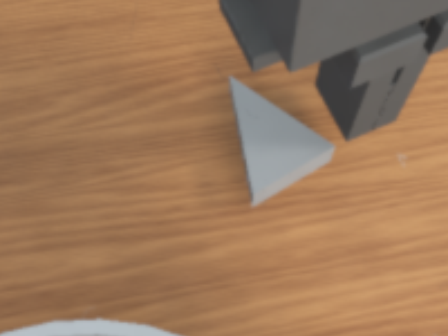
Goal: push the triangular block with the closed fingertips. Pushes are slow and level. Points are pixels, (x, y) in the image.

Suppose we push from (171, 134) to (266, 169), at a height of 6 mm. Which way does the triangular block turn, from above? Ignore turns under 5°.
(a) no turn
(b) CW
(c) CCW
c
